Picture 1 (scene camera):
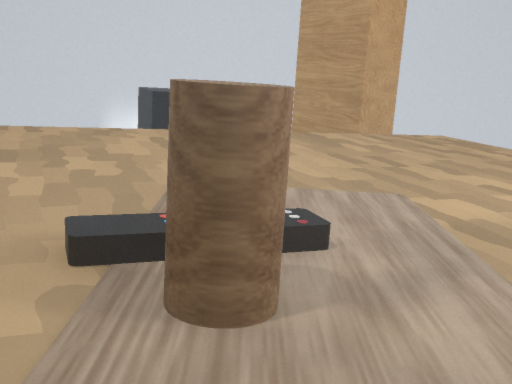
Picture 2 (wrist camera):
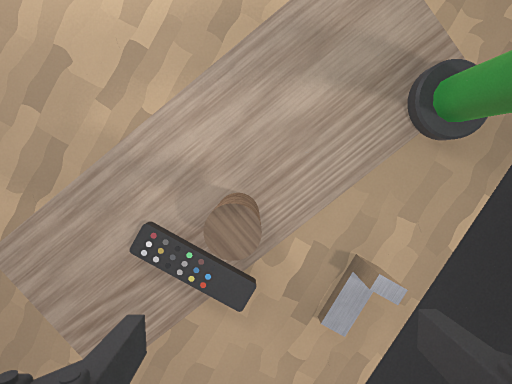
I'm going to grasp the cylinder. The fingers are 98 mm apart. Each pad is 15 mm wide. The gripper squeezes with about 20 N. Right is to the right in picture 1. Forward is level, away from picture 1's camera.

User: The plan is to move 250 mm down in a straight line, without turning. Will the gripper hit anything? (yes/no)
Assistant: yes
